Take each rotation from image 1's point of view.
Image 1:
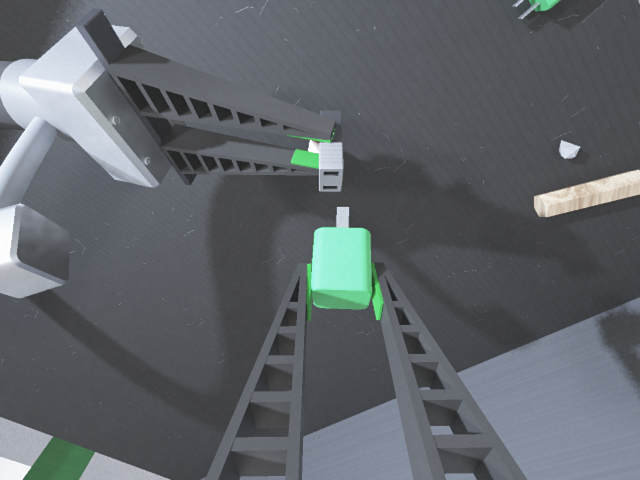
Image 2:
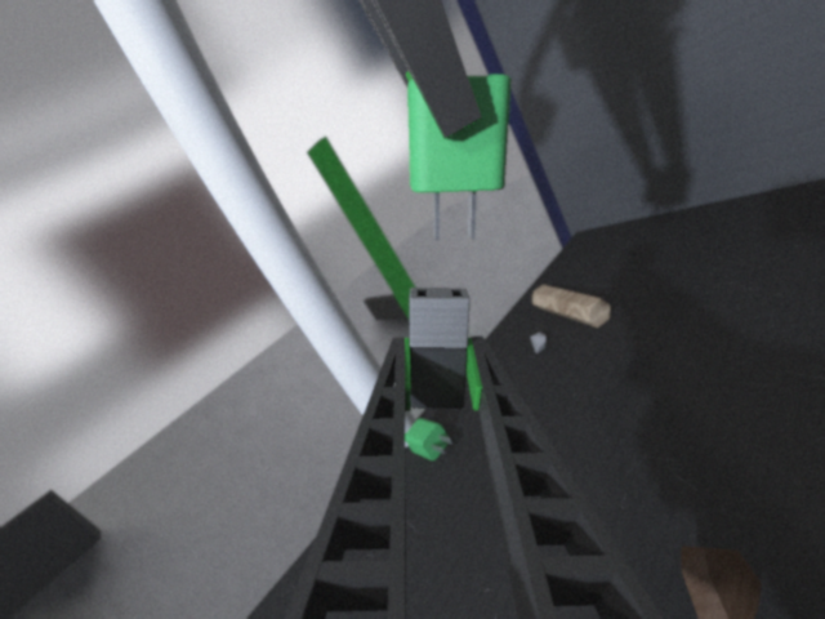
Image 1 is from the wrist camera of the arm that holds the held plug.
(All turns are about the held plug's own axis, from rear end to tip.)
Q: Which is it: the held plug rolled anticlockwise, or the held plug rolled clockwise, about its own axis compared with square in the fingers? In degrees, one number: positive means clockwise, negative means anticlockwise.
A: -4
